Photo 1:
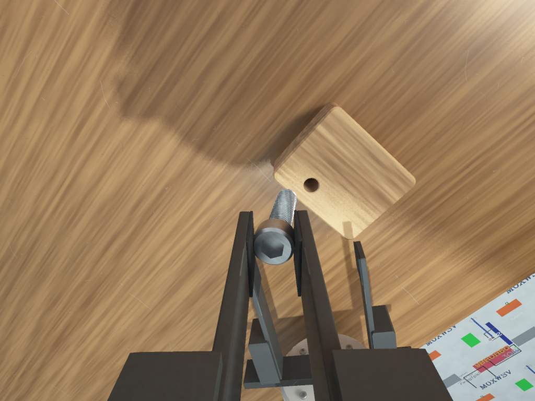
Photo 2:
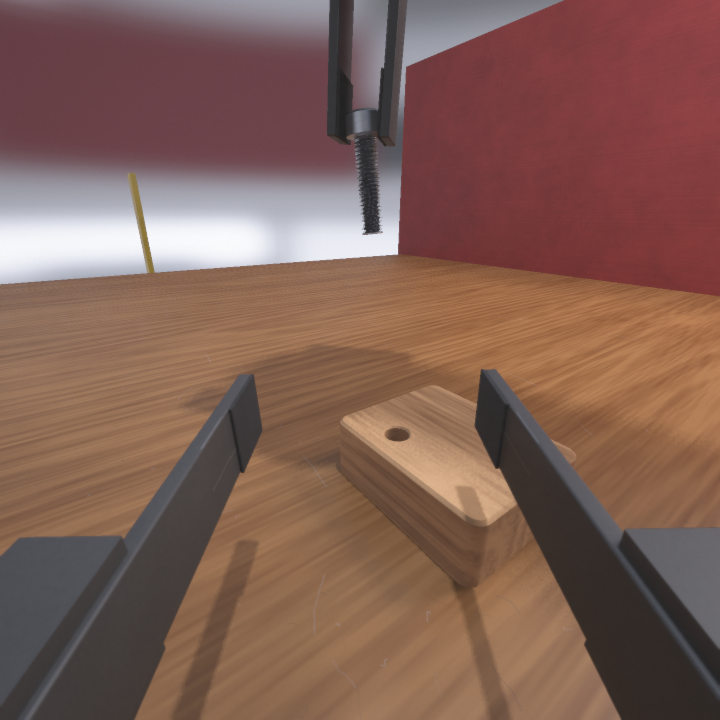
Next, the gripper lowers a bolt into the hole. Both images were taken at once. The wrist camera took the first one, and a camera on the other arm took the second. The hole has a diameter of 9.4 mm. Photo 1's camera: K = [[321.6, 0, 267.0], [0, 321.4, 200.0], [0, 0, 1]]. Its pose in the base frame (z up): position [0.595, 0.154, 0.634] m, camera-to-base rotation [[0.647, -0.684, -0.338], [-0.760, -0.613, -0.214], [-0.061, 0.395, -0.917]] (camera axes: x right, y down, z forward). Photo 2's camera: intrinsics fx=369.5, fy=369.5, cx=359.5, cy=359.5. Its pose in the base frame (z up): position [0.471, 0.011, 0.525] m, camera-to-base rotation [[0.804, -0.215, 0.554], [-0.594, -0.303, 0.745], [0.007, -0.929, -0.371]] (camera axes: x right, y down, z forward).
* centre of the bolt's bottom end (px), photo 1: (287, 198)
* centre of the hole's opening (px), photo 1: (311, 185)
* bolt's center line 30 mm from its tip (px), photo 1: (276, 234)
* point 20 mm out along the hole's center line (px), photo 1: (313, 198)
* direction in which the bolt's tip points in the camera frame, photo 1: [0.17, -0.38, 0.91]
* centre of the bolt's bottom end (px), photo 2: (372, 234)
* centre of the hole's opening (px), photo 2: (396, 433)
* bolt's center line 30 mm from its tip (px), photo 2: (365, 140)
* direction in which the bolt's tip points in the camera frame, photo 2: [0.10, 0.94, 0.34]
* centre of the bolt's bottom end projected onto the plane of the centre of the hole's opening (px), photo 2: (369, 403)
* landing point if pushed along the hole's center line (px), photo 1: (287, 152)
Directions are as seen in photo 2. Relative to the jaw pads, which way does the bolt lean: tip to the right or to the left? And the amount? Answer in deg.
right, 9°
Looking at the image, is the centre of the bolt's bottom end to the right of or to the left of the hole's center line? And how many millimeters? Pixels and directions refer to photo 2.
left, 11.4 mm
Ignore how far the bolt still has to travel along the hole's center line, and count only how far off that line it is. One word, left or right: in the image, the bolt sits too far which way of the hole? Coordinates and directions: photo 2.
left
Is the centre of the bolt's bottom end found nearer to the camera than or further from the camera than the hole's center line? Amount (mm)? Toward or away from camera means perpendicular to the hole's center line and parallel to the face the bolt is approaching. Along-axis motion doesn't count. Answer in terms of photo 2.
further, 22.8 mm
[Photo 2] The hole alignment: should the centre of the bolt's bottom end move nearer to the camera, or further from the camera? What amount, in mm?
nearer, 22.8 mm
